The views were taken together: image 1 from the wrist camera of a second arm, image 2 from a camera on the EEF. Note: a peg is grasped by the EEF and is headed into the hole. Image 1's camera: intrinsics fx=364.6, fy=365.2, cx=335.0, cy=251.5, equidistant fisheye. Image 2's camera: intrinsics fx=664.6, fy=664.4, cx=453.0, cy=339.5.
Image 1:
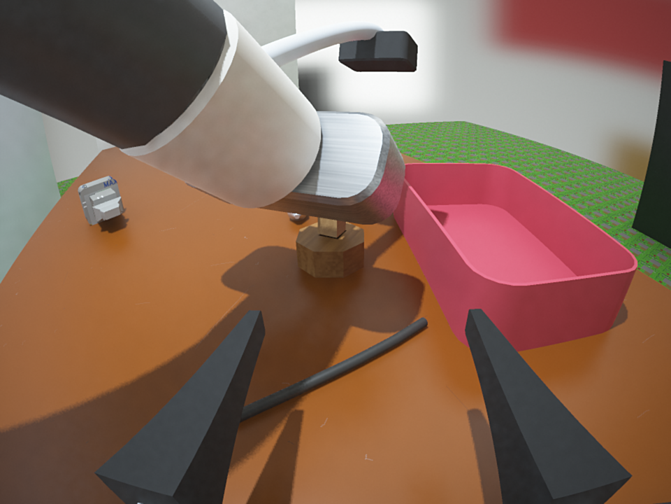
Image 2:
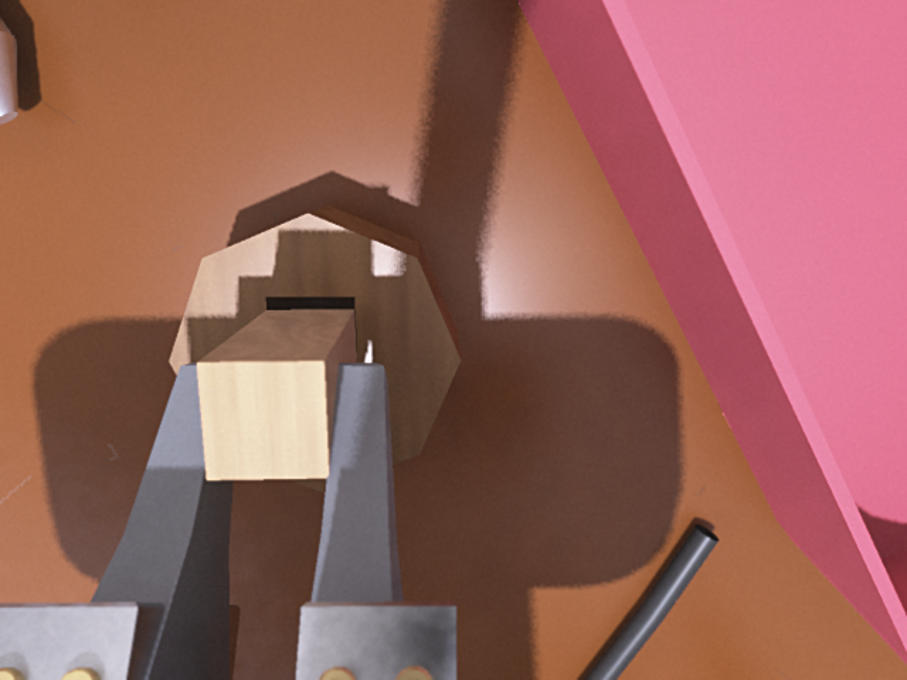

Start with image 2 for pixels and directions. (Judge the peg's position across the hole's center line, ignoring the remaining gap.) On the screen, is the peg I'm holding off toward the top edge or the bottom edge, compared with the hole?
bottom

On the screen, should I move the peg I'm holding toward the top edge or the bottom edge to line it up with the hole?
top

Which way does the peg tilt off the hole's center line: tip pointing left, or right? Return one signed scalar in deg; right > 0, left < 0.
-1

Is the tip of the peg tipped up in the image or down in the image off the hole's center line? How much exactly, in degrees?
3 deg down

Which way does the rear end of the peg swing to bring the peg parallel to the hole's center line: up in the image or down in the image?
down
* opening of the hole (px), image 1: (332, 232)
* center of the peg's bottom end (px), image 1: (331, 231)
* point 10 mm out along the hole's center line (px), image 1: (332, 221)
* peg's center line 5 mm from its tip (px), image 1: (331, 225)
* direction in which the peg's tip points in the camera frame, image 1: [-0.01, 0.89, 0.46]
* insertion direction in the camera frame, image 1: [0.02, 0.87, 0.49]
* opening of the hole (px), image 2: (312, 339)
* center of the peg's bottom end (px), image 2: (312, 352)
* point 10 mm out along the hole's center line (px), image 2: (302, 353)
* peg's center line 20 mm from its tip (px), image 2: (292, 381)
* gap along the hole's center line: 2.0 mm
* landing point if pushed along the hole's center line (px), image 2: (314, 349)
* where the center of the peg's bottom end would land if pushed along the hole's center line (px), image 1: (331, 233)
